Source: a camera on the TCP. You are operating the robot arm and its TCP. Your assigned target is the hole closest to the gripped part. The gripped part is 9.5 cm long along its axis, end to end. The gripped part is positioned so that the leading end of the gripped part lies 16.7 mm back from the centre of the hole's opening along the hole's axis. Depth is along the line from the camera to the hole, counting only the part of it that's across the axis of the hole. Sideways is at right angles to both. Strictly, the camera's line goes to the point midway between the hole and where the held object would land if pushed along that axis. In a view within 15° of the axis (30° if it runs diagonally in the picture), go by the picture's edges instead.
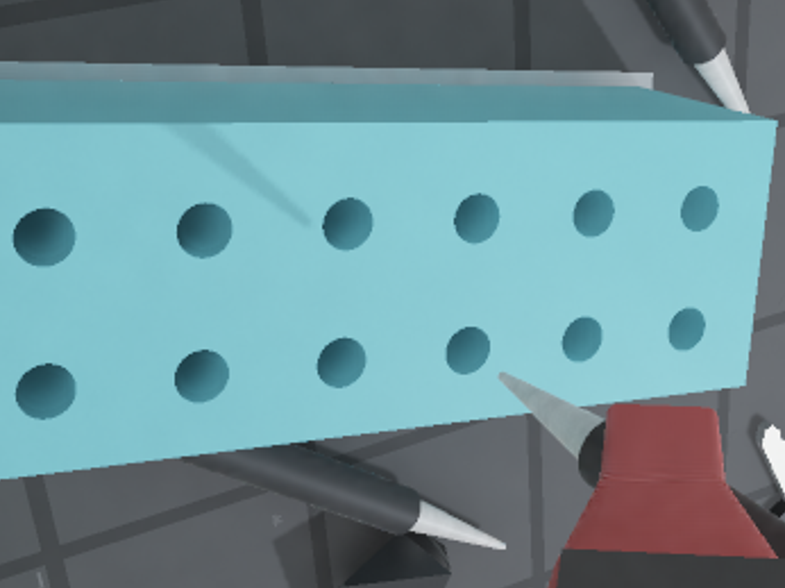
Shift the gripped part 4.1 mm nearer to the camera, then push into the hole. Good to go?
Not yet. That move goes the wrong way. Move the gripped part 4.1 mm further from the camera. Then push it straight in.
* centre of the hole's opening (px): (468, 350)
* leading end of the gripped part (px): (502, 375)
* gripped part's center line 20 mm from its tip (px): (580, 431)
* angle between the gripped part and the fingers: 35°
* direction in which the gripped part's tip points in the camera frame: [-0.49, -0.28, 0.82]
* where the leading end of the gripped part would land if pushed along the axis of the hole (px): (446, 339)
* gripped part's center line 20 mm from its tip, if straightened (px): (580, 427)
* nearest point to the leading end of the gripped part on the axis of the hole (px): (524, 387)
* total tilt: 2°
